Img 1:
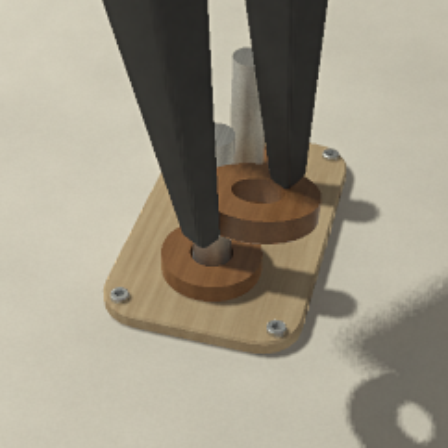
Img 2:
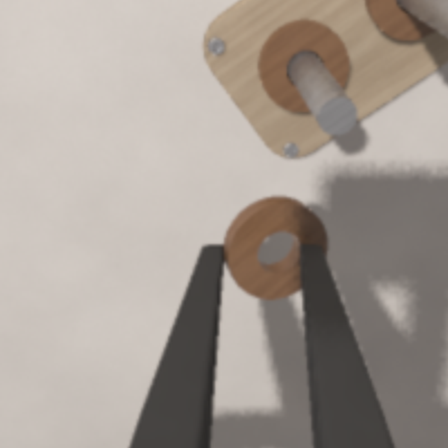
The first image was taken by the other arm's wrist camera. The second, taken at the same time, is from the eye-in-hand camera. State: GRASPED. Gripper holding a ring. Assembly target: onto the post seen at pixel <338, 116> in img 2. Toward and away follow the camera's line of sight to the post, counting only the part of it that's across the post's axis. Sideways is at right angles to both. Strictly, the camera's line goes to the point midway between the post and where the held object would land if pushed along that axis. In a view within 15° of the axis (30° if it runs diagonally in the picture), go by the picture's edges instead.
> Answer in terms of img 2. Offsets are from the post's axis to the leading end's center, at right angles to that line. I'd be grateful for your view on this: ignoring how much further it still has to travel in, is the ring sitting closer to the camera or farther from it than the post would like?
farther
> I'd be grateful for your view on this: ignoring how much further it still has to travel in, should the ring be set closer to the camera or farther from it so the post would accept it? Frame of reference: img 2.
closer
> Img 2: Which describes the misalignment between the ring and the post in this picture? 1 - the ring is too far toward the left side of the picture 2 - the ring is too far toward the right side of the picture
1
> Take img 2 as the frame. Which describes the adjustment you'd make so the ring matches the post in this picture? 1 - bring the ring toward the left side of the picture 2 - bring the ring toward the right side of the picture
2
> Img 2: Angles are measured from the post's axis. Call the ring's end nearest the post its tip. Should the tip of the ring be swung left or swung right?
It should be swung right.
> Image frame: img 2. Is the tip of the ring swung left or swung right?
It's swung left.
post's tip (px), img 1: (214, 134)
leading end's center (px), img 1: (256, 213)
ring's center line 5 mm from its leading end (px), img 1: (258, 191)
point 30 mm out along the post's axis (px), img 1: (217, 20)
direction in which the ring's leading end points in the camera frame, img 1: [-0.06, 0.89, 0.45]
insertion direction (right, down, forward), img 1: [-0.01, 0.79, 0.61]
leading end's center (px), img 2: (272, 243)
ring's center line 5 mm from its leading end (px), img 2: (279, 252)
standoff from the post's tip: 4.4 mm
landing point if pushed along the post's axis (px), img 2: (269, 234)
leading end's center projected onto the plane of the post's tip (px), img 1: (255, 230)
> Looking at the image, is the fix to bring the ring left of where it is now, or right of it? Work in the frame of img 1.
The fix is to bring it left.
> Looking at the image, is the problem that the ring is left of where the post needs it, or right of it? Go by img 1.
It's right of it.
